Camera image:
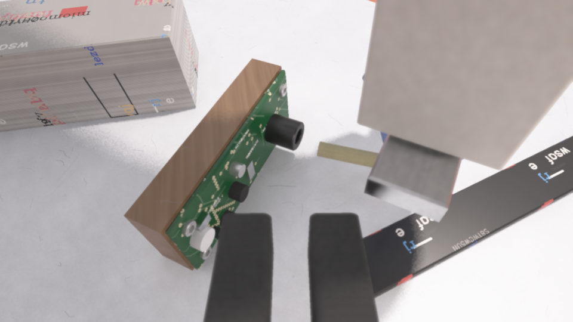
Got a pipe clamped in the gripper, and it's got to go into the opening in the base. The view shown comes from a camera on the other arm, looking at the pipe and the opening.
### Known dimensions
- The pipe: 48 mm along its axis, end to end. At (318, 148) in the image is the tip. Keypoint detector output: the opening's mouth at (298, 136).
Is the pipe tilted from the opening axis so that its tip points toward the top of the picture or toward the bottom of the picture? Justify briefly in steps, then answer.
Tip at (318, 148)
20 mm back along its center line: (370, 159)
If it were straight, that would be at (368, 165)
The difference has a component of 6.3 px toward the top of the picture
At about 2.66 px/mm, that's 6.3 / 2.66 = 2.4 mm
Its back end leans asin(2.4 / 20) = 7° that way, so its tip points toward the bottom of the picture
=> Down
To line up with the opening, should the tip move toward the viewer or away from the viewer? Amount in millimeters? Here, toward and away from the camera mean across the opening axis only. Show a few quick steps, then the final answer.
Tip at (318, 148), opening at (298, 136)
Gap along the axis ≈ 9.3 mm
Pushed straight in, it lands at (296, 141)
Its miss has a component of 0.4 px toward the viewer
Scale that way ≈ 0.7 px/mm
Offset = 0.4 / 0.7 = 0.6 mm
=> Away, 0.6 mm
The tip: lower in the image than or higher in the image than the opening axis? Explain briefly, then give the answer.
Tip at (318, 148), opening at (298, 136)
Gap along the axis ≈ 9.3 mm
Pushed straight in, it lands at (296, 141)
Its miss has a component of 5.1 px toward the bottom of the picture
Scale that way ≈ 2.51 px/mm
Offset = 5.1 / 2.51 = 2.0 mm
=> Lower
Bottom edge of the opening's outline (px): (296, 144)
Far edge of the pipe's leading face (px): (319, 149)
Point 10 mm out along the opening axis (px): (322, 144)
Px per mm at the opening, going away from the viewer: 0.7
